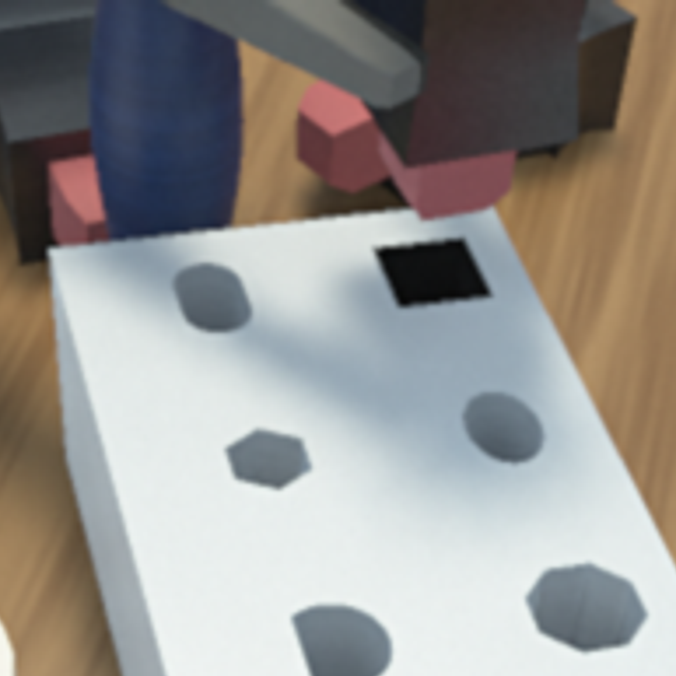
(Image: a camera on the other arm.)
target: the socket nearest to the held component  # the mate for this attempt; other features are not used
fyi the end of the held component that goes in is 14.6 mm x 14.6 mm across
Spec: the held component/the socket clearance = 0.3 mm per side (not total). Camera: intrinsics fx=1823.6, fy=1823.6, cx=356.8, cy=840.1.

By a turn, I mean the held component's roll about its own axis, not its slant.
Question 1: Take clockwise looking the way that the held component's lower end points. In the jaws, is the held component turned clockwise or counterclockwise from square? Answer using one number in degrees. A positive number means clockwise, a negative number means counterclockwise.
22
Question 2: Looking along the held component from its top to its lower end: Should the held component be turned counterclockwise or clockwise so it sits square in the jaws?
counterclockwise
